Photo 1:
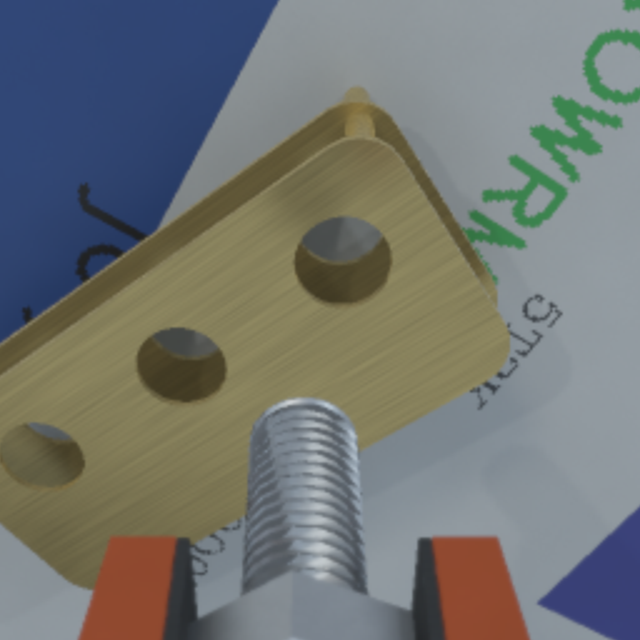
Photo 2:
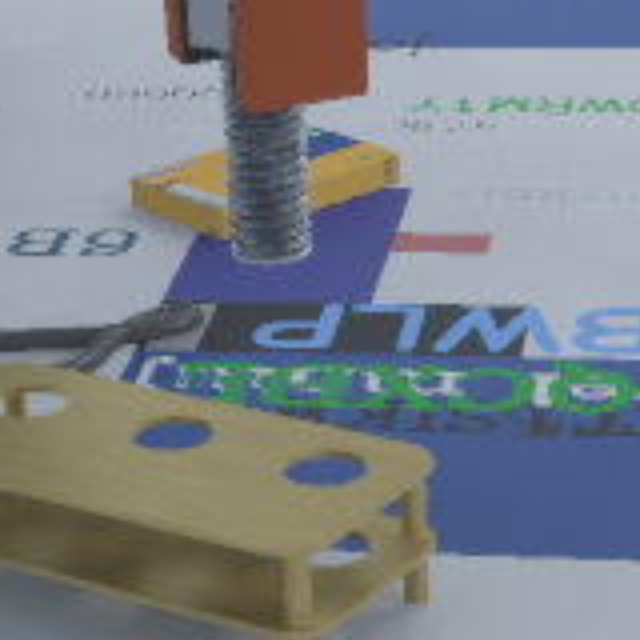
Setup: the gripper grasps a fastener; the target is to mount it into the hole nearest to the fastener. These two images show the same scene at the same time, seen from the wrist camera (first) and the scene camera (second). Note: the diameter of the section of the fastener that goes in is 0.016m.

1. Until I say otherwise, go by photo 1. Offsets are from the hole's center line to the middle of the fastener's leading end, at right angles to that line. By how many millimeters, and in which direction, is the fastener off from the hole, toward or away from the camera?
5.8 mm away from the camera

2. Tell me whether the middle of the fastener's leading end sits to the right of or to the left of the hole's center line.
left

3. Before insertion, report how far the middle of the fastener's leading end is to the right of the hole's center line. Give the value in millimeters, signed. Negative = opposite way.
-6.9

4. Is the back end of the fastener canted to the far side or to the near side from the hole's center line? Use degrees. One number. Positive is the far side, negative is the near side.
0

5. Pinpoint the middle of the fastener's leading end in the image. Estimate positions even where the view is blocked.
(304, 440)

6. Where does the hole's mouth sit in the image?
(343, 264)

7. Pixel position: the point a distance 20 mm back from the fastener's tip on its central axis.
(304, 529)

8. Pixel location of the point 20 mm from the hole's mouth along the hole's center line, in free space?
(346, 322)

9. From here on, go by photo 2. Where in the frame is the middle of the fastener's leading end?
(271, 251)

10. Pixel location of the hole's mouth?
(324, 468)

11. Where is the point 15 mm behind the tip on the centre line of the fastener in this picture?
(267, 177)

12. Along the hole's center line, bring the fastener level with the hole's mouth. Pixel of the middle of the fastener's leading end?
(282, 461)

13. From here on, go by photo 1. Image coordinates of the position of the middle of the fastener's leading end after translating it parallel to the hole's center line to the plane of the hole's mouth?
(304, 296)

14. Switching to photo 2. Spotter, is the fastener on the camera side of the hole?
No
